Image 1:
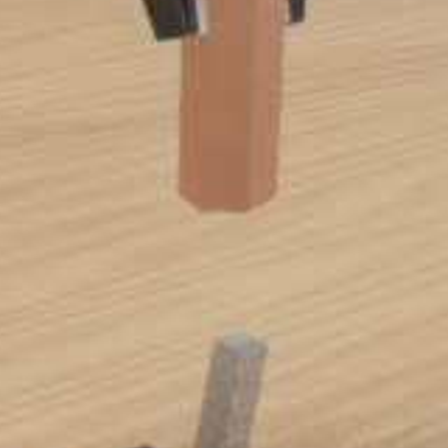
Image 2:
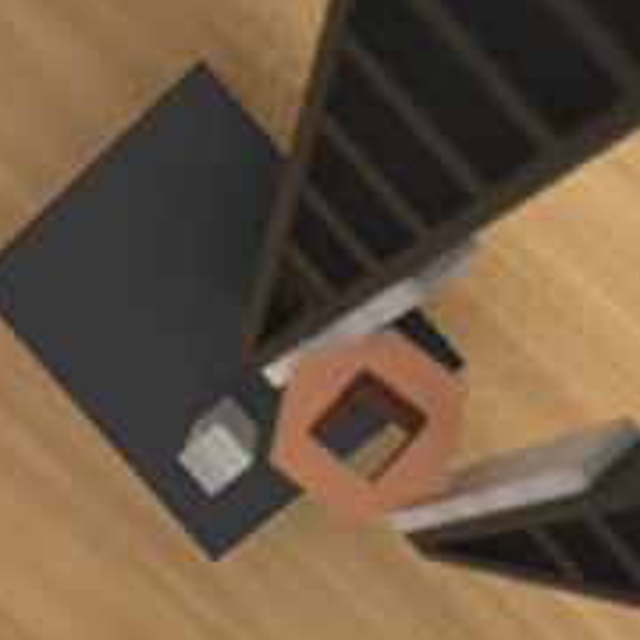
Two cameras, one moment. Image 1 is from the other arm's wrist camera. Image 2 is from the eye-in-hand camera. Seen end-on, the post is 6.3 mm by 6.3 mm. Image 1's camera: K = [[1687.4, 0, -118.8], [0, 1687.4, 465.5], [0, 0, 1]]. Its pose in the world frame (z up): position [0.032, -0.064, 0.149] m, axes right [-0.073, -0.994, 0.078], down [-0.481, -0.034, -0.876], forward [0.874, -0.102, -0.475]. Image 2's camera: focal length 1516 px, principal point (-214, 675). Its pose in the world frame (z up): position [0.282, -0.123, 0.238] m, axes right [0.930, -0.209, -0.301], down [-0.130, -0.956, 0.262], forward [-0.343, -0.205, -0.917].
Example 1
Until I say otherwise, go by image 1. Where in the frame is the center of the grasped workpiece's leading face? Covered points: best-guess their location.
(226, 197)
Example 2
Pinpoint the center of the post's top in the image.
(241, 341)
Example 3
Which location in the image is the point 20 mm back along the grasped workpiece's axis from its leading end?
(231, 75)
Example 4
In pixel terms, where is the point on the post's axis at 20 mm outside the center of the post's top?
(265, 222)
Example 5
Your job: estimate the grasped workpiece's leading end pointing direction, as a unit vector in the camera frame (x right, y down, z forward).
[0.07, 0.86, 0.50]
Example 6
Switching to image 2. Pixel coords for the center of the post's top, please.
(215, 459)
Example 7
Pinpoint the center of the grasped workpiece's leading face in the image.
(362, 440)
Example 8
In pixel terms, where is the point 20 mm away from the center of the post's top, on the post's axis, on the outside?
(207, 483)
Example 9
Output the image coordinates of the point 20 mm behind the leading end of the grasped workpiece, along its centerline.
(364, 435)
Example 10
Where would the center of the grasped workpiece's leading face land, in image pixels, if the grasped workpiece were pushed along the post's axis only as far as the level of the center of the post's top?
(354, 422)
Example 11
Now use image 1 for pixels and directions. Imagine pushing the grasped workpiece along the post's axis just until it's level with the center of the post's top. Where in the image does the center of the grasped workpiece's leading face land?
(207, 300)
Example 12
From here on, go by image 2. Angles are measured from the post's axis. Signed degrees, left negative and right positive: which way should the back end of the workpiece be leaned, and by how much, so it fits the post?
+3°
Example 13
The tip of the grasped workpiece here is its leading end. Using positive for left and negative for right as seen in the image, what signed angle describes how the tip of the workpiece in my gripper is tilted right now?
-3°
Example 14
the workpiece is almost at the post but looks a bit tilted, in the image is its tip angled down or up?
its tip is angled down.
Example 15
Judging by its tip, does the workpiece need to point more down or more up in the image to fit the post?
up
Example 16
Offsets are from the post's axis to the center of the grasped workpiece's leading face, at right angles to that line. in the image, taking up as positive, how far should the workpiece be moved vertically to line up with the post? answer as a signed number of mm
-5.0 mm
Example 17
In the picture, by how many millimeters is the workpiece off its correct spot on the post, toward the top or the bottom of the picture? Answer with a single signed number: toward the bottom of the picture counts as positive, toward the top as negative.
-5.0 mm
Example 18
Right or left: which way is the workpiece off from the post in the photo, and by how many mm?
Right, 15.7 mm
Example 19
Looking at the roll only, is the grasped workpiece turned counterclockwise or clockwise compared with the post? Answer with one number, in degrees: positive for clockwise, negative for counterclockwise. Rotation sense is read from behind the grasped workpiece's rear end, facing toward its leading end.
-10
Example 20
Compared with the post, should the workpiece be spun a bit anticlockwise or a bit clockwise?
clockwise
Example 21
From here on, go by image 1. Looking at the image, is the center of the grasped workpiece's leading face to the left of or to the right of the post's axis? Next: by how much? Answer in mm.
6.6 mm left
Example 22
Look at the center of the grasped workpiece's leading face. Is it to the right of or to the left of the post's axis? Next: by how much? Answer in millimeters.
6.6 mm left
